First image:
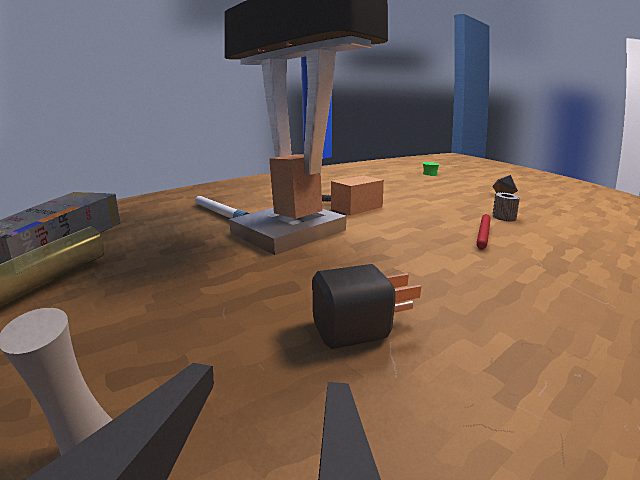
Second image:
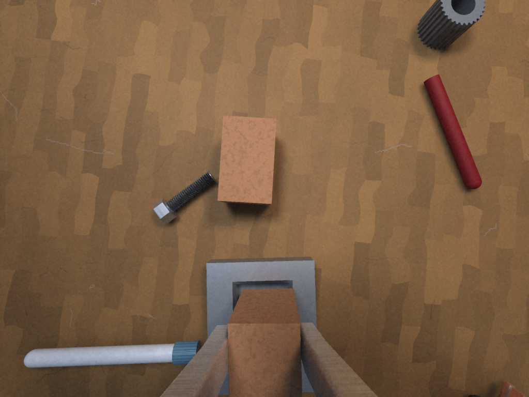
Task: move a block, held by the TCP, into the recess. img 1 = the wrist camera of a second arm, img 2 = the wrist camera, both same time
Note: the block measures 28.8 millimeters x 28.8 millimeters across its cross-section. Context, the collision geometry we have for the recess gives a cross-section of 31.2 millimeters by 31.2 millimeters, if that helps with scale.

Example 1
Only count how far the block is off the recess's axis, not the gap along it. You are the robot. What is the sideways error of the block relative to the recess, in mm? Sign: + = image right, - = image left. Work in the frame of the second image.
+3 mm
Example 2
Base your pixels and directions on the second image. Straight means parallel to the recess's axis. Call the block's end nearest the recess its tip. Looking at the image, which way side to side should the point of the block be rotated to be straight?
Left
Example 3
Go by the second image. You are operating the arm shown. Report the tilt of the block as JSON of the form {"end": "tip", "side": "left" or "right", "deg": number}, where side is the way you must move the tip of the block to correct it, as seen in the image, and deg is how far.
{"end": "tip", "side": "left", "deg": 3.6}
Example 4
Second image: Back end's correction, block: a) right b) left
a
